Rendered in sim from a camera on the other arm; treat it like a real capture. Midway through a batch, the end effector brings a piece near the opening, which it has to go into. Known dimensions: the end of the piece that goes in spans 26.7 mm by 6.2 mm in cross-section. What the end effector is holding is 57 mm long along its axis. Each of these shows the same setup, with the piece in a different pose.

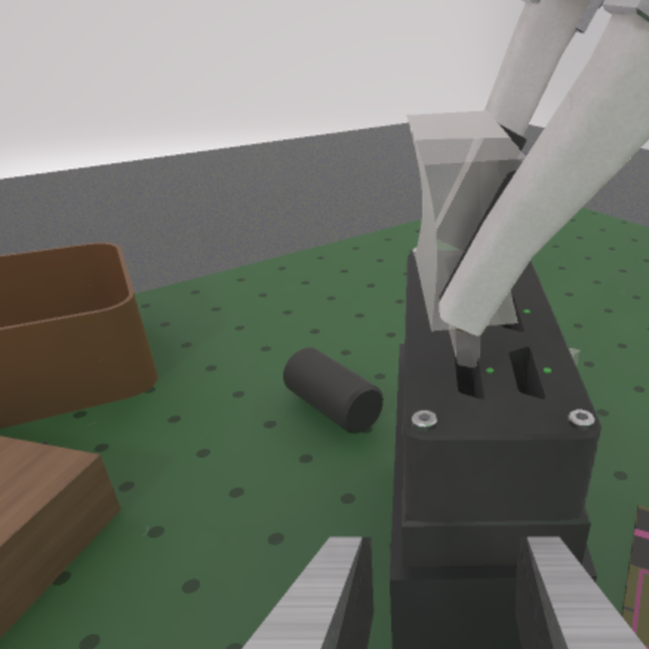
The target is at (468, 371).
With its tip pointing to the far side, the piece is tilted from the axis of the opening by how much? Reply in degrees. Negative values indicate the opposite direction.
+3
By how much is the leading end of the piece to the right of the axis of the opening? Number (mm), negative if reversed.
-2.0
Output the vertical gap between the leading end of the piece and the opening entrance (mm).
6.6

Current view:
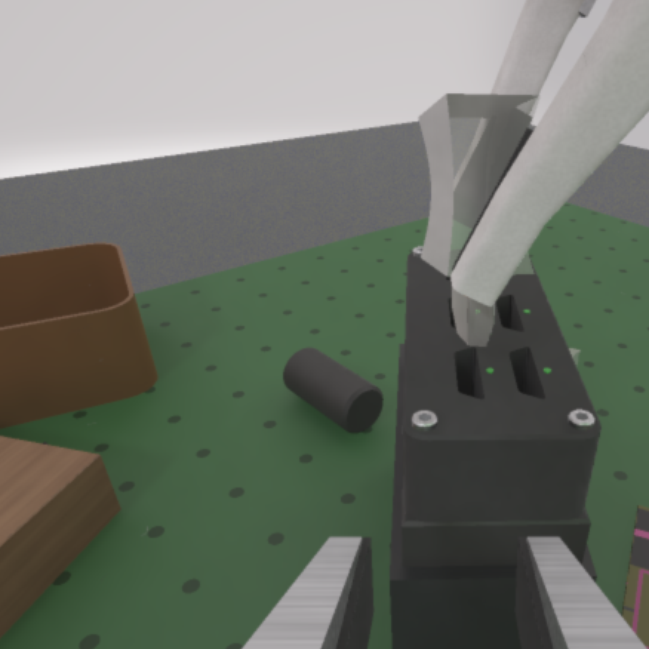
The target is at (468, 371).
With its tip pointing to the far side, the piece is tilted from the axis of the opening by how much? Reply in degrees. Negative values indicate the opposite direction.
-16
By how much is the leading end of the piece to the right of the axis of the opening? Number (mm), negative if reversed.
+0.1
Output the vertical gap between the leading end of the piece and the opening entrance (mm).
11.7

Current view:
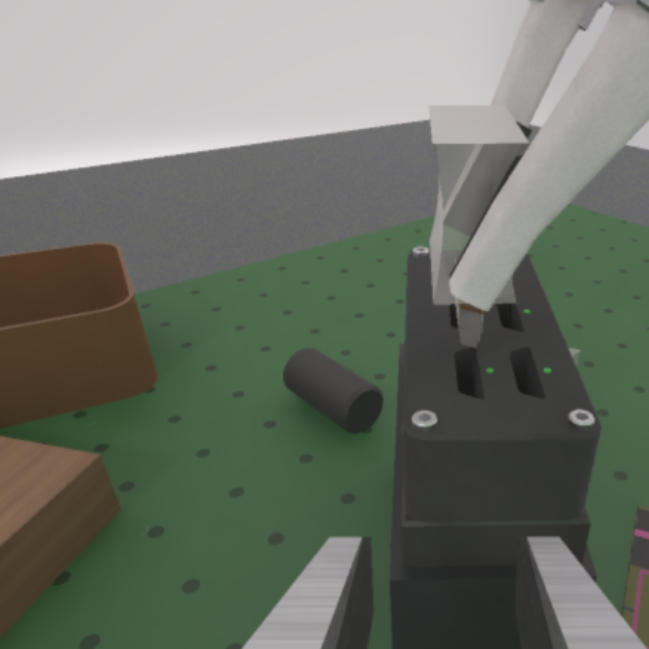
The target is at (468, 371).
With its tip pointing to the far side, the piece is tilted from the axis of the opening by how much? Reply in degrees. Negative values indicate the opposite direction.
+2
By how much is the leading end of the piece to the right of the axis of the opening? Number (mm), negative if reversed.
-1.0
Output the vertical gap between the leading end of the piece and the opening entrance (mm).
7.1

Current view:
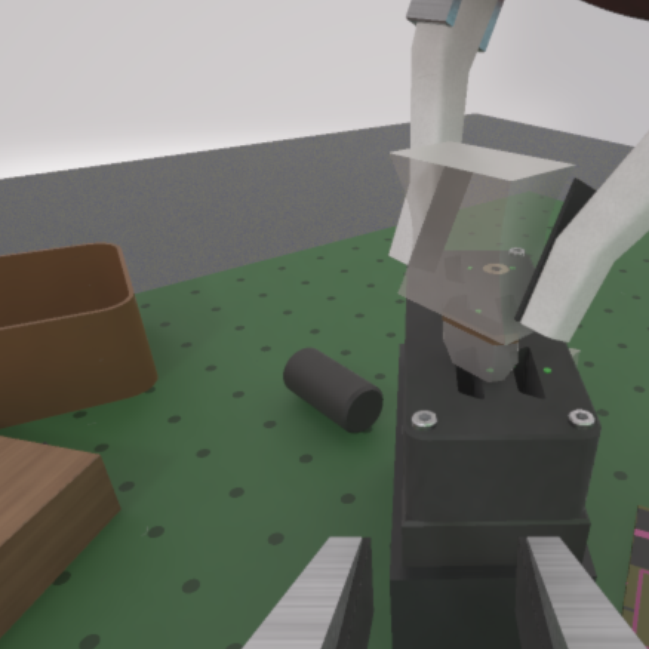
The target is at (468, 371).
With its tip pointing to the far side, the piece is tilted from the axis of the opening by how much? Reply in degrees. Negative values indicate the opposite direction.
-1
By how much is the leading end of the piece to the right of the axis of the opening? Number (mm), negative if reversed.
+1.9
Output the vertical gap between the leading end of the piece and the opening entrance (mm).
0.6

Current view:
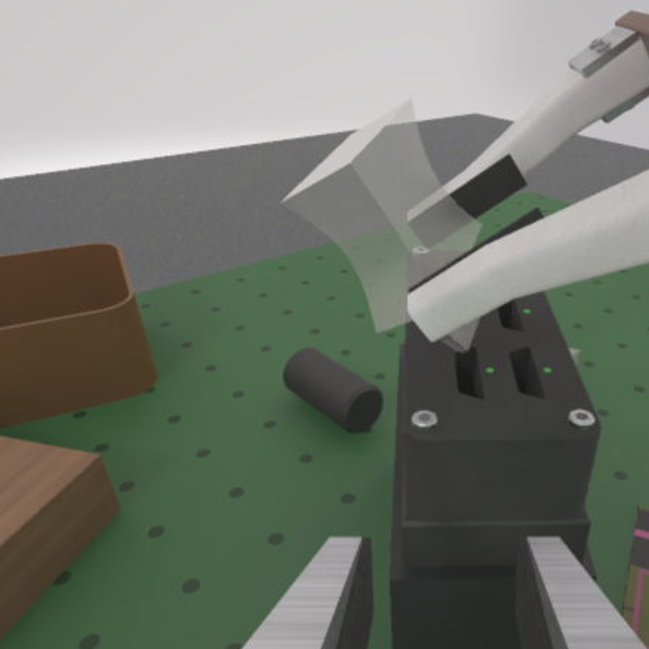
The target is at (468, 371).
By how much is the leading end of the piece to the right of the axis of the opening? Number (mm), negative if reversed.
-0.4
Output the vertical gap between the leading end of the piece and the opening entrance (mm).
10.4

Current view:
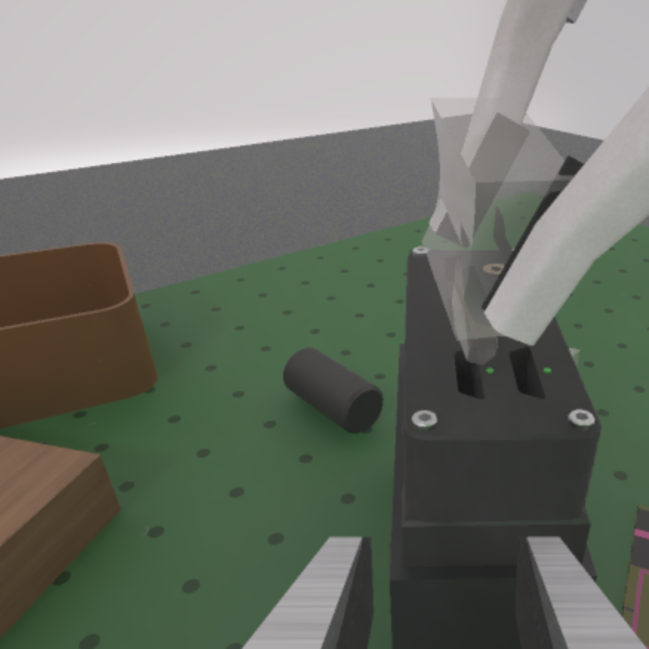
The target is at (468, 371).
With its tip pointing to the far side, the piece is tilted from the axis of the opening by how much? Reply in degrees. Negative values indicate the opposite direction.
+11
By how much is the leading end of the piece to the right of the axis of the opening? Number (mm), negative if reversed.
-0.3
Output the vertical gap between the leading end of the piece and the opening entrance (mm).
9.4

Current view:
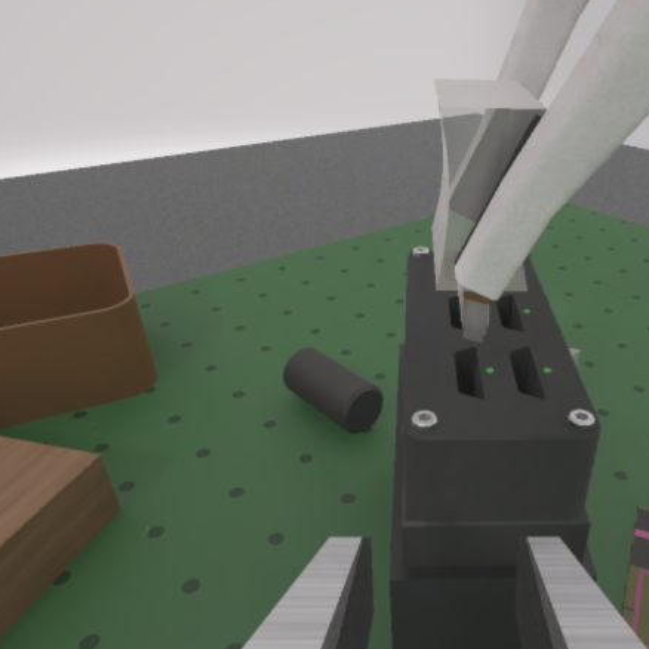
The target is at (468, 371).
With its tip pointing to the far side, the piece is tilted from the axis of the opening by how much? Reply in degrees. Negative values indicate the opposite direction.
0
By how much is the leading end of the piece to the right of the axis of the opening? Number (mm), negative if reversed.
0.0
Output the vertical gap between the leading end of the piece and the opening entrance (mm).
14.8

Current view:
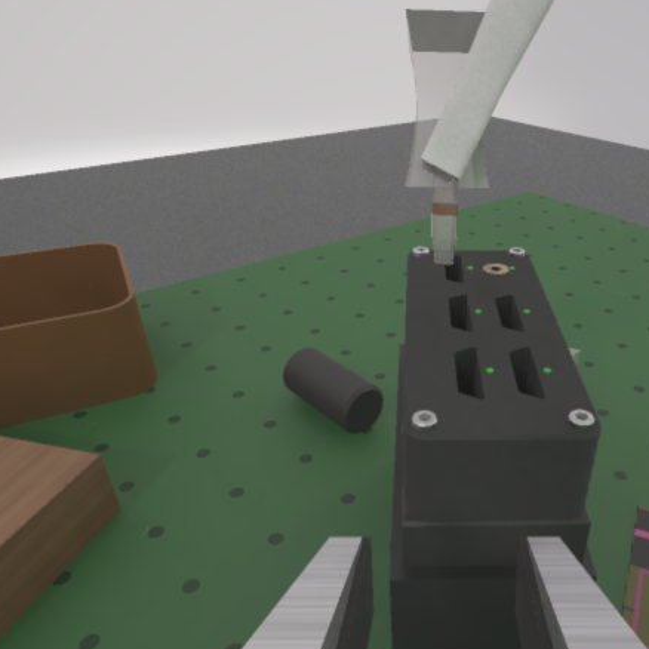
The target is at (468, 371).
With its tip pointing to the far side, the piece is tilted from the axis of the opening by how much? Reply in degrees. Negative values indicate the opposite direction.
-16
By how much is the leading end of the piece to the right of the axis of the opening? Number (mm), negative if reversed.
-8.3
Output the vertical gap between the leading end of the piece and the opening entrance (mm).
25.7
